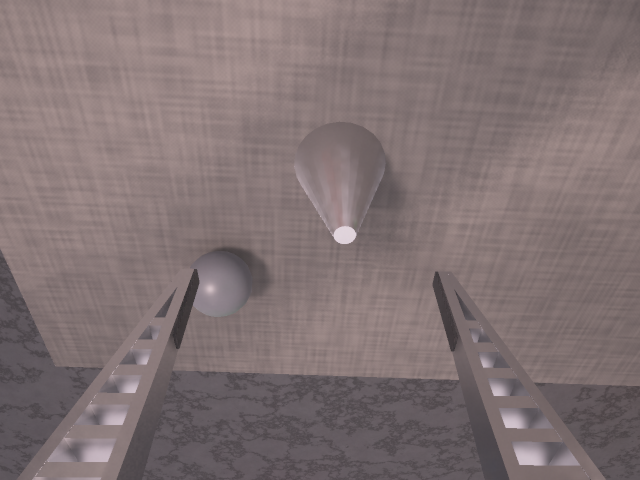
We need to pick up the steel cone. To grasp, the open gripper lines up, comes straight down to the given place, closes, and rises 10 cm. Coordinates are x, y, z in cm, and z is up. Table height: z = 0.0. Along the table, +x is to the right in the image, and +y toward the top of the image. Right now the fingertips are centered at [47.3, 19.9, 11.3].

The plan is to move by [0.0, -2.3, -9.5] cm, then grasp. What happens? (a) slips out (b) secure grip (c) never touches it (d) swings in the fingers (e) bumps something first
b

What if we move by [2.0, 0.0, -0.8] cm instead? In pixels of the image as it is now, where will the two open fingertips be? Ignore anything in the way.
[261, 258] and [486, 261]

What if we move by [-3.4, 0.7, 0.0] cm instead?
[89, 259] and [330, 262]

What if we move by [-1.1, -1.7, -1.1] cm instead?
[183, 289] and [391, 291]

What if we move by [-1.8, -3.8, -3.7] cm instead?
[188, 282] and [363, 284]

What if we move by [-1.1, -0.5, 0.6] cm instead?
[163, 300] and [401, 303]

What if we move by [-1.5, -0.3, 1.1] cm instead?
[144, 307] and [391, 310]

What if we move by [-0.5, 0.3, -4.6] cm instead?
[207, 193] and [399, 195]
